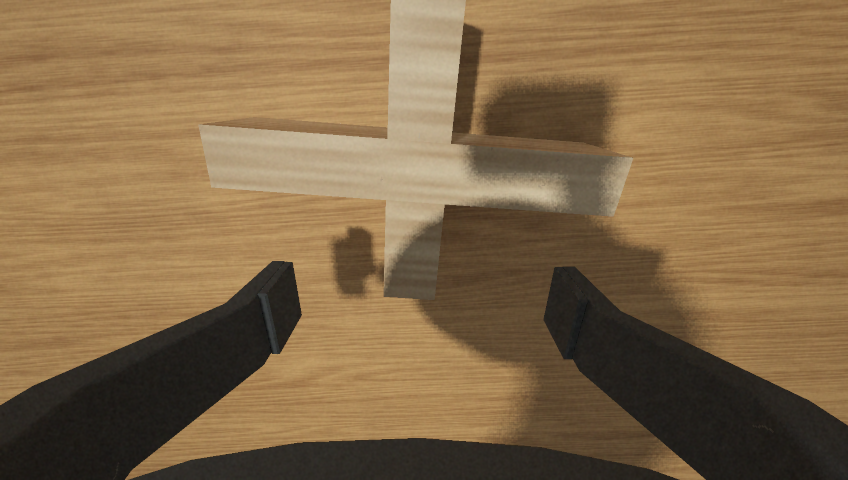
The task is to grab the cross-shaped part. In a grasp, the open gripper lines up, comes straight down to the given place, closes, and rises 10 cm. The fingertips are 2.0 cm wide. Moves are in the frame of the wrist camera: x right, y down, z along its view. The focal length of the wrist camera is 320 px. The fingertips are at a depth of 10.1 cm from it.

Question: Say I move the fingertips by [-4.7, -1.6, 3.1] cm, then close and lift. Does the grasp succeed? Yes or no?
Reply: No

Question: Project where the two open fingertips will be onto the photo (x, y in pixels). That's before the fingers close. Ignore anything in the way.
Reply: [213, 237] and [404, 241]

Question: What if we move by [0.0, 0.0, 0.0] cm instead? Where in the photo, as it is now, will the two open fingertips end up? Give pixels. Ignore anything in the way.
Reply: [297, 289] and [547, 293]

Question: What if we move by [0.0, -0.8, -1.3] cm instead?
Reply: [280, 267] and [565, 272]

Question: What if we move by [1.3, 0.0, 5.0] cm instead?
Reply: [367, 272] and [534, 276]

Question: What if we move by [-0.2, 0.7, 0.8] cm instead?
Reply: [303, 305] and [533, 309]
